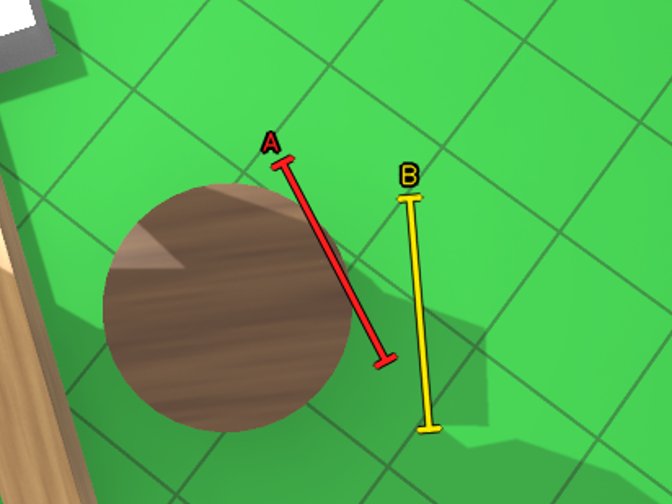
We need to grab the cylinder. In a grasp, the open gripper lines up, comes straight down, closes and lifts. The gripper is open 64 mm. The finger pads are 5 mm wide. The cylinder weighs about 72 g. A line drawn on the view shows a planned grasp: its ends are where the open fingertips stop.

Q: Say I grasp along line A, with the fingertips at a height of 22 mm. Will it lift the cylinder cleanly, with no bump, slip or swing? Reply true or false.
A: false
